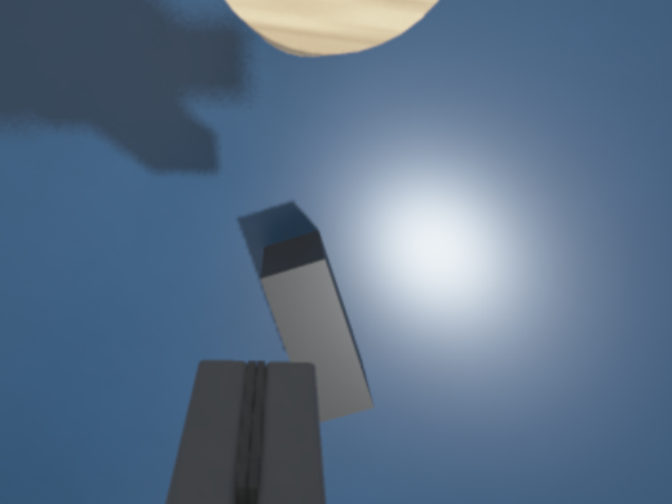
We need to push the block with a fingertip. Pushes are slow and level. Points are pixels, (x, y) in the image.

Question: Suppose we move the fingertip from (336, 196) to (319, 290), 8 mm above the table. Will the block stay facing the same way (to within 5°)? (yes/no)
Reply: no
